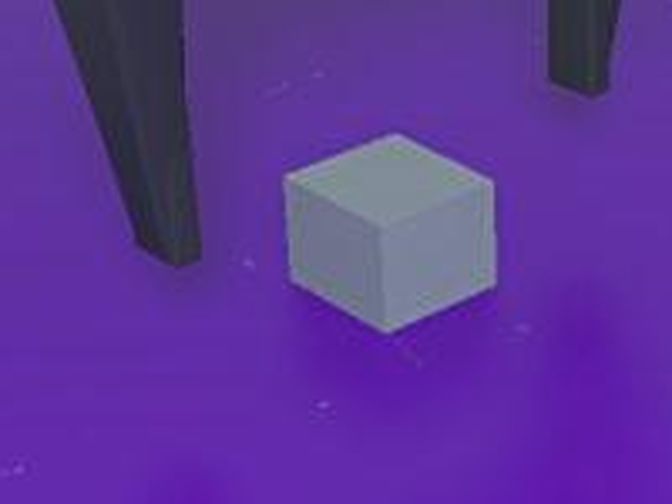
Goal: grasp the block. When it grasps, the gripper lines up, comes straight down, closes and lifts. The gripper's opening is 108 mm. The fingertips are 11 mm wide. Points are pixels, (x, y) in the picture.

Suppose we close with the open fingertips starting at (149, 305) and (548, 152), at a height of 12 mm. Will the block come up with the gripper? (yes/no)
yes
